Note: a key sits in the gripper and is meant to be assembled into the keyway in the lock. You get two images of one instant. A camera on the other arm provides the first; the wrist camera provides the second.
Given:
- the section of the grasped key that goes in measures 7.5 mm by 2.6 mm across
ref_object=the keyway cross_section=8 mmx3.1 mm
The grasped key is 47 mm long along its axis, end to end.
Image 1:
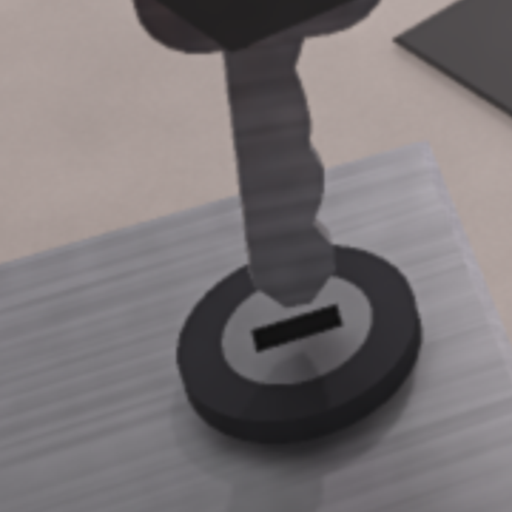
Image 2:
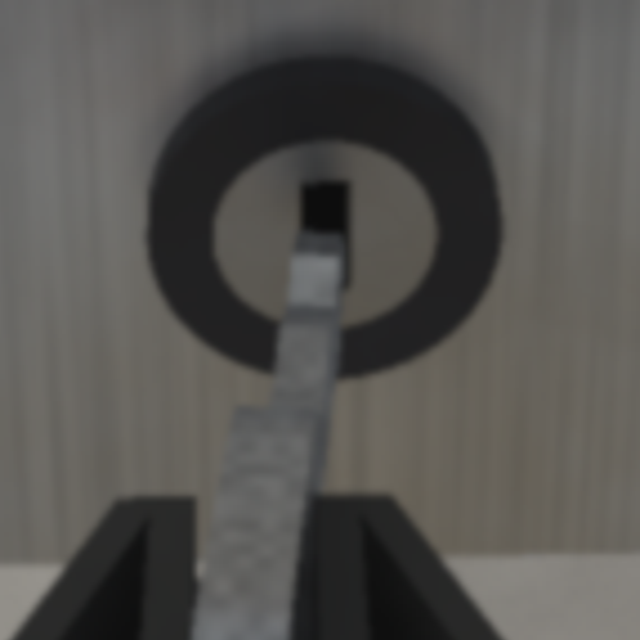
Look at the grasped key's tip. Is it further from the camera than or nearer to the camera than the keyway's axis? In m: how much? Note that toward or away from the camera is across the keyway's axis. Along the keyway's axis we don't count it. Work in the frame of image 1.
0.000 m
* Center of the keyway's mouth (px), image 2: (325, 236)
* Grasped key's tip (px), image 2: (321, 261)
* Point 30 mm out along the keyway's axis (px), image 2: (345, 625)
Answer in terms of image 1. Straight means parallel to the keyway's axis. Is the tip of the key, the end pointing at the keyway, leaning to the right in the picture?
No
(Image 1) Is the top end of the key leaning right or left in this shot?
Right.
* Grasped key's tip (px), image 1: (296, 297)
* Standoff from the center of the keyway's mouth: 0.003 m
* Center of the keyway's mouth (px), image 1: (297, 328)
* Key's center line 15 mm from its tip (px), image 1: (280, 154)
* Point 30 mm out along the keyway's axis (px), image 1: (223, 65)
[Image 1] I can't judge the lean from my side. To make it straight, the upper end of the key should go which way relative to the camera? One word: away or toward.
toward
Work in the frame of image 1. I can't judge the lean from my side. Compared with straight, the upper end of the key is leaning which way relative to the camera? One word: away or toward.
away
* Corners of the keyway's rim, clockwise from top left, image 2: (299, 181), (350, 180), (350, 290), (299, 291)
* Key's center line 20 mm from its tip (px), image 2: (292, 467)
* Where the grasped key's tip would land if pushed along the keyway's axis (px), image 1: (304, 323)
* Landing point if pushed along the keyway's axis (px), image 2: (320, 227)
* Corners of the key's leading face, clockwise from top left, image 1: (281, 291), (306, 286), (311, 303), (286, 308)
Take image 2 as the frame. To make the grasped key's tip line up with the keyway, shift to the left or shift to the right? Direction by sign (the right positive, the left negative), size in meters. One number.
0.000
